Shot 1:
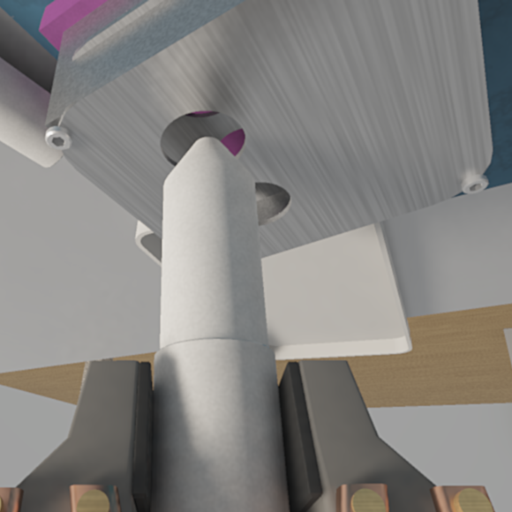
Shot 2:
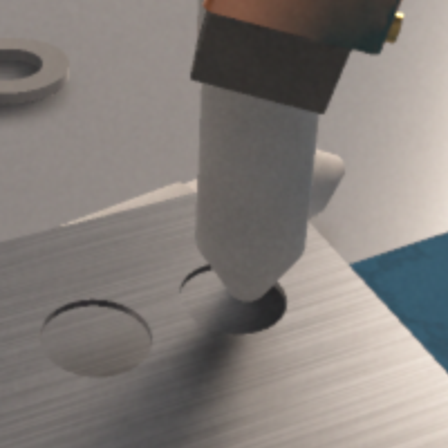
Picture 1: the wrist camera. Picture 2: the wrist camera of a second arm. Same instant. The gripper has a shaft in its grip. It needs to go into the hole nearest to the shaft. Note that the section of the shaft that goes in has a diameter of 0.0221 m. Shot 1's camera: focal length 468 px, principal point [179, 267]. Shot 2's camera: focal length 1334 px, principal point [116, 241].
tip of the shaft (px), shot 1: [207, 146]
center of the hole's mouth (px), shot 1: [203, 144]
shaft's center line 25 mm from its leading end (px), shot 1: [210, 230]
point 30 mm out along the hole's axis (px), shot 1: [206, 238]
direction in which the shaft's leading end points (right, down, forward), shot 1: [0.00, -0.89, 0.45]
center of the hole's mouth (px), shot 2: [233, 297]
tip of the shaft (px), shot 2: [246, 290]
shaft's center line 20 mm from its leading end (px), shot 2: [252, 213]
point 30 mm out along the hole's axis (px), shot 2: [249, 182]
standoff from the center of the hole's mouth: 3.4 mm
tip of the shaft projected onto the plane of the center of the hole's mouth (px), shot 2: [244, 302]
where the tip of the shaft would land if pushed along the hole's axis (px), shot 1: [207, 137]
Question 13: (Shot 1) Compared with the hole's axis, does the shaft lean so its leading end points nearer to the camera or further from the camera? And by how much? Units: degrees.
3° nearer
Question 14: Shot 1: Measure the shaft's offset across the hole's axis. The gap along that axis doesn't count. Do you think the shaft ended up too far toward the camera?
Yes
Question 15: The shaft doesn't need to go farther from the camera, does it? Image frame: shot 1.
Yes, it does.
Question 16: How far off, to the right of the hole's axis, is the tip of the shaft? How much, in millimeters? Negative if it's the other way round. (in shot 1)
1.2
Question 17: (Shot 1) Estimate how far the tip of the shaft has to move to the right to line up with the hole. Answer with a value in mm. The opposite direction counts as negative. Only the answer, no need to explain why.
-1.2
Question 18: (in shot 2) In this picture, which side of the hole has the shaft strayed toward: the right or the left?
It has strayed toward the right.
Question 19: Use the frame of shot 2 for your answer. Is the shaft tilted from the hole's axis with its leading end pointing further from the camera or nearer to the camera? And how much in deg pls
0°
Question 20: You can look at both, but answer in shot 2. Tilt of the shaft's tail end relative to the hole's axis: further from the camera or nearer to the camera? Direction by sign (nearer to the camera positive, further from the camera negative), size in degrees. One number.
0
